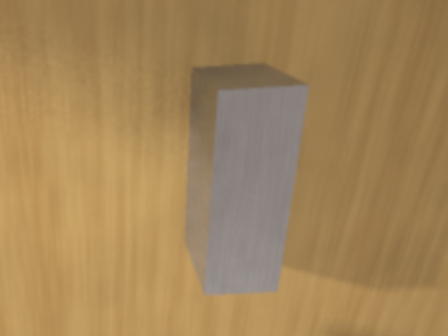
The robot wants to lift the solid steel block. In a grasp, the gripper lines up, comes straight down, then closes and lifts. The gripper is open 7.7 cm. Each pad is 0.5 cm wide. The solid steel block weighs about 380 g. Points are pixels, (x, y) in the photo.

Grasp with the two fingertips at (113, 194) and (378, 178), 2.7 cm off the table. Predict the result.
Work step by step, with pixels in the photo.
Way in: clear.
The fingers overlap it by 0.6 cm from their tips.
Width at the pads: 2.2 cm
Once gripped, the pads press on it head-on.
Weight: about 380 g
Center of mass: (234, 178), 0.2 cm horizontally from the middle of where it's gripped
The pads can hold that.
Answer: It's held firmly, and lifts cleanly.
